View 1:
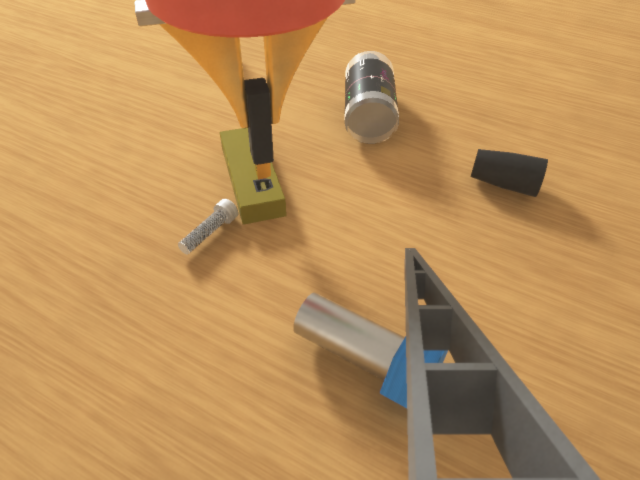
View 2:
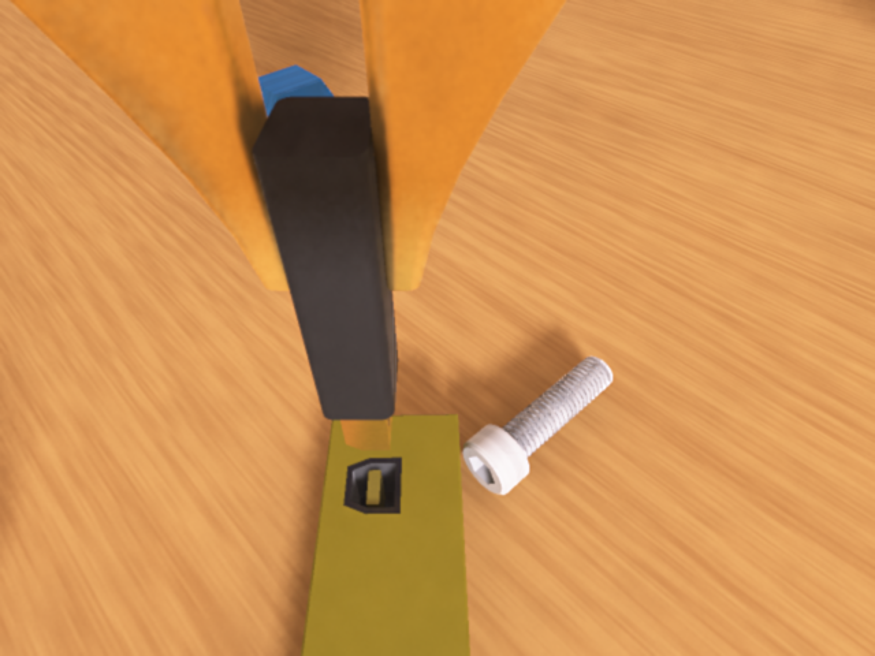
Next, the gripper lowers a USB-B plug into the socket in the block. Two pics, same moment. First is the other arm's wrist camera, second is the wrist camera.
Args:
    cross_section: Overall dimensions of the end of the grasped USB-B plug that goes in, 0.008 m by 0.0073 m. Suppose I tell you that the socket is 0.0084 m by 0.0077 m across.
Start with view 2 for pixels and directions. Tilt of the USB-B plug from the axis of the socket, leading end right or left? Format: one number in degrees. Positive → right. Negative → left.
0

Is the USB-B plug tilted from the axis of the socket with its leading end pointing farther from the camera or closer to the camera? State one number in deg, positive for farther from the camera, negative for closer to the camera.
-2

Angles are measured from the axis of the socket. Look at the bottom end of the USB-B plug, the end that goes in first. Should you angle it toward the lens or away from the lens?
away

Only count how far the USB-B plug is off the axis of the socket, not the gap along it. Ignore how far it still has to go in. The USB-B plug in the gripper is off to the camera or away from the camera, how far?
Away from the camera, 4 mm.

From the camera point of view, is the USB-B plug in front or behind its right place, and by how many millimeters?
Behind, 4 mm

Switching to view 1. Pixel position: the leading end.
(263, 173)

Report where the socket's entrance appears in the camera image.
(263, 184)

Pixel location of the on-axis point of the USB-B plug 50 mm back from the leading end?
(256, 91)

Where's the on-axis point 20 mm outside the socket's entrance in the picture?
(260, 155)

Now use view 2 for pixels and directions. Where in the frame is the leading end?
(369, 430)

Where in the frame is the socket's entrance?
(373, 484)

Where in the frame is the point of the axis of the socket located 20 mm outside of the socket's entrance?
(361, 425)

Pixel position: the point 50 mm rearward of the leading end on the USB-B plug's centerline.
(323, 152)

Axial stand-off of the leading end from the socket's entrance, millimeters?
11 mm

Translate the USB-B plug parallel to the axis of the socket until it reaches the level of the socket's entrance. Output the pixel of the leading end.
(375, 462)

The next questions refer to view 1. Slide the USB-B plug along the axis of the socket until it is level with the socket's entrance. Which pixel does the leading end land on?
(264, 189)
